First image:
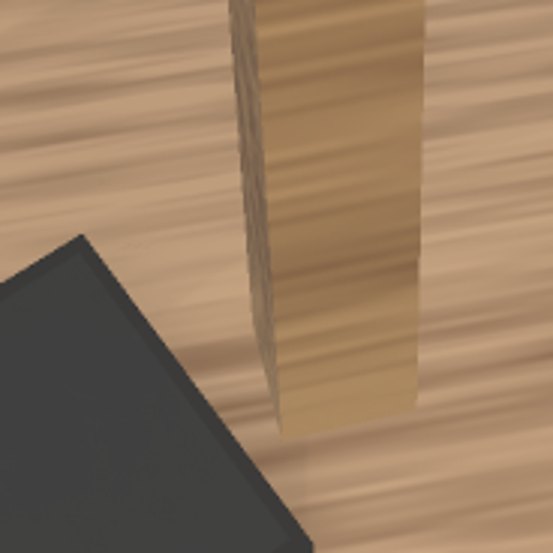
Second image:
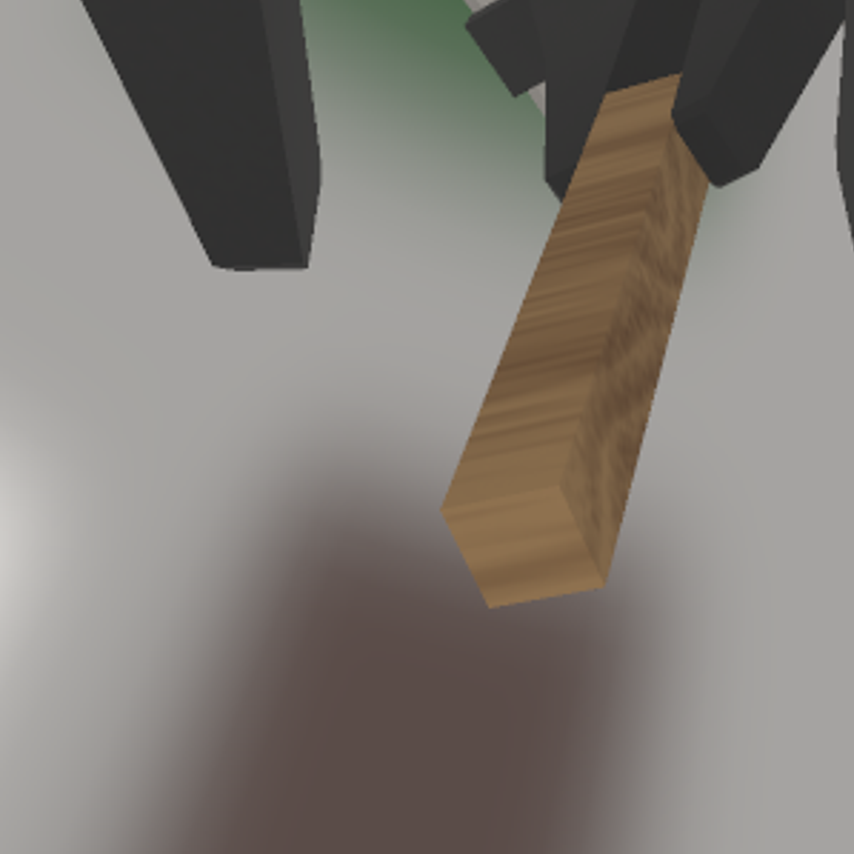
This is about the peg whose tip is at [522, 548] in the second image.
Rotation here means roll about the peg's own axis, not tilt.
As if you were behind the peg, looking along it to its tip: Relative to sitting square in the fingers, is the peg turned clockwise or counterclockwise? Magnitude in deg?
13° counterclockwise
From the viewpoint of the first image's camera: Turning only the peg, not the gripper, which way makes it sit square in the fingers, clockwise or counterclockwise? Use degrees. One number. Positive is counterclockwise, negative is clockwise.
-13
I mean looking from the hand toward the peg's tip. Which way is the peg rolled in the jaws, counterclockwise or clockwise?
counterclockwise
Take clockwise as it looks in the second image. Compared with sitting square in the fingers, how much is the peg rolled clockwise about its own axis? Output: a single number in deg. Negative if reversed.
13
